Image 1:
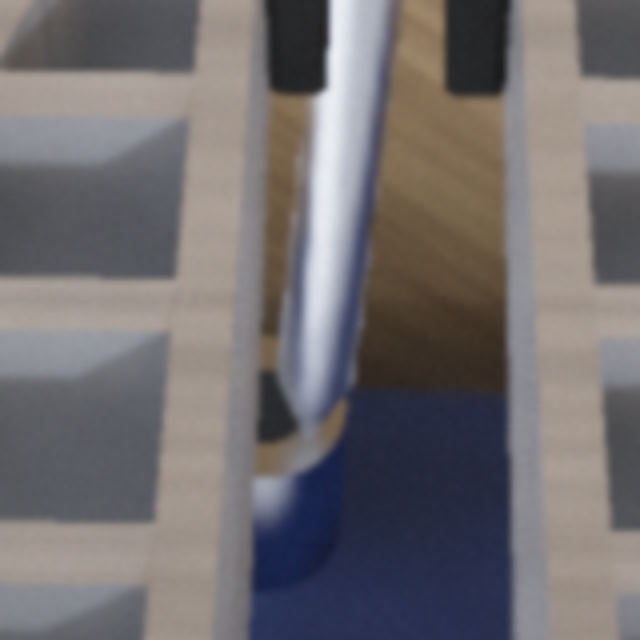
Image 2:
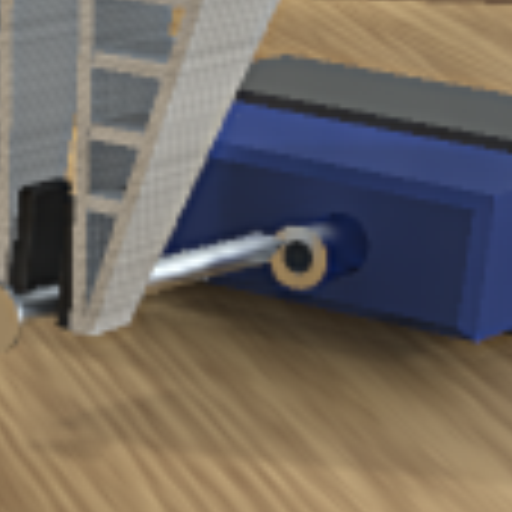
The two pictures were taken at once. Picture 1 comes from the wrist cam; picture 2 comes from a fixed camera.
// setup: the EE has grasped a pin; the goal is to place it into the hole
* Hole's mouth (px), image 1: (265, 406)
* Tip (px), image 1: (308, 433)
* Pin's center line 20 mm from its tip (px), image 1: (336, 201)
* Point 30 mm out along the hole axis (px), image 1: (269, 38)
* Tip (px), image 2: (283, 242)
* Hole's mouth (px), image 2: (297, 257)
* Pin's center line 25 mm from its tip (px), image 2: (175, 270)
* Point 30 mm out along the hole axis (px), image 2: (177, 293)
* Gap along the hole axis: 0 mm
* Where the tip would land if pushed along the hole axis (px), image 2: (283, 241)
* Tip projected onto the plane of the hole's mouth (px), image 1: (308, 435)
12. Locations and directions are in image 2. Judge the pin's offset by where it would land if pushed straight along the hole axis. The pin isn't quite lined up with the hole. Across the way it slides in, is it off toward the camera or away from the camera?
away
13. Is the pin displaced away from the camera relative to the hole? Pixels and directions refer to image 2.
Yes
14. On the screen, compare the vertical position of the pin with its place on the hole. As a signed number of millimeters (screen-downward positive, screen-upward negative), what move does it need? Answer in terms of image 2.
+2 mm
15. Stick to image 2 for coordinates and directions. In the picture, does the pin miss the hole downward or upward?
It misses upward in the picture.
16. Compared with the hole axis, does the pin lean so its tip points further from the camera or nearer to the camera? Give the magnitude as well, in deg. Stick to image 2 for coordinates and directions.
2.6° nearer
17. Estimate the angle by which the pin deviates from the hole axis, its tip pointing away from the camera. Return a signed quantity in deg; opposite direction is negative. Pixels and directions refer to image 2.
-2.6
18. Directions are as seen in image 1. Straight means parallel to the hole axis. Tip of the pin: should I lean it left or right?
Right.
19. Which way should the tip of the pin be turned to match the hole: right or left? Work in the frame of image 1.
Right
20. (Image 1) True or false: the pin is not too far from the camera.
True
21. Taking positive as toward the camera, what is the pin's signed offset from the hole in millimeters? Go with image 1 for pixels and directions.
+2 mm
